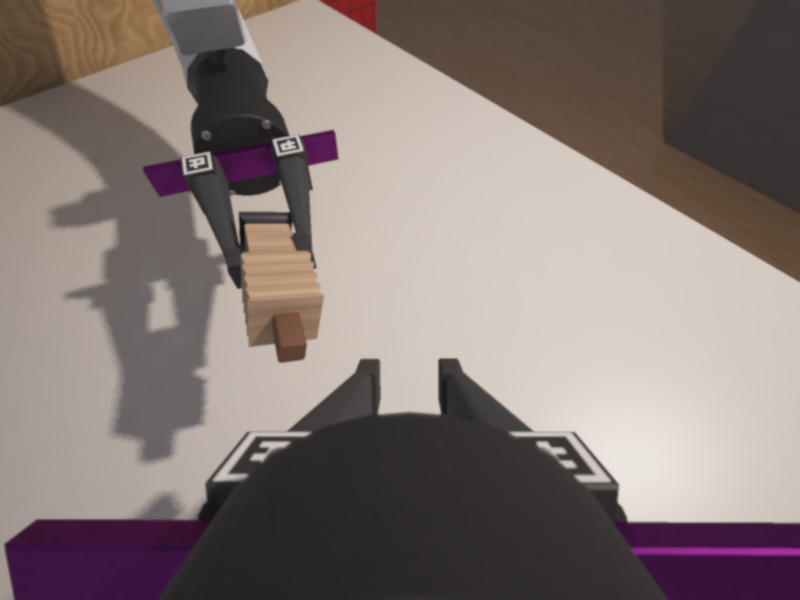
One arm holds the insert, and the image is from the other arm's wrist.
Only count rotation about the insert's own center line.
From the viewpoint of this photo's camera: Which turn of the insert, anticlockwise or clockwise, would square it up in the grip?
Anticlockwise
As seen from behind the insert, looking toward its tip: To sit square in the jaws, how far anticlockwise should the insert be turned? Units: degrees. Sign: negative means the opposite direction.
-17
